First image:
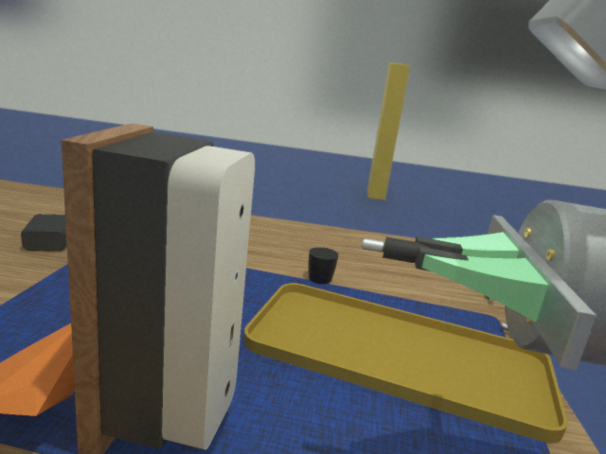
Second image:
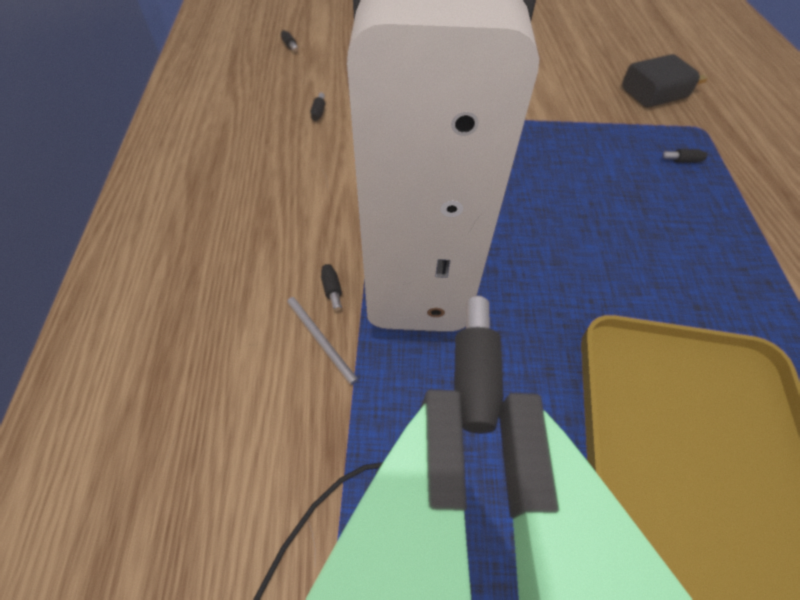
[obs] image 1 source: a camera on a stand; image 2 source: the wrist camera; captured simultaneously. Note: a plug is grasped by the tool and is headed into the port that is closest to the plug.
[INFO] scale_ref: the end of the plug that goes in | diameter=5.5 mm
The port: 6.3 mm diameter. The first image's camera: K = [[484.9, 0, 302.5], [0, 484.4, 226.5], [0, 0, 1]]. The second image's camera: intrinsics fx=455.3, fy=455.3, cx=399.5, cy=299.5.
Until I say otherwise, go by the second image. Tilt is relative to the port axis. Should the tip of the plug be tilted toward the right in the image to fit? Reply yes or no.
no
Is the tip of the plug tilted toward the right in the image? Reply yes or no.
yes
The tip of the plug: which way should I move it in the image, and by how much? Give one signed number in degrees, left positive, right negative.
2.3°
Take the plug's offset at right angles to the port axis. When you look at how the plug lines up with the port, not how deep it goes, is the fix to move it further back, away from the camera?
No
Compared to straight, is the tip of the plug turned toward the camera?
No
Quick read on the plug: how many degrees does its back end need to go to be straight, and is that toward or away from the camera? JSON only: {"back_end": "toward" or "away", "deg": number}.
{"back_end": "away", "deg": 2.2}
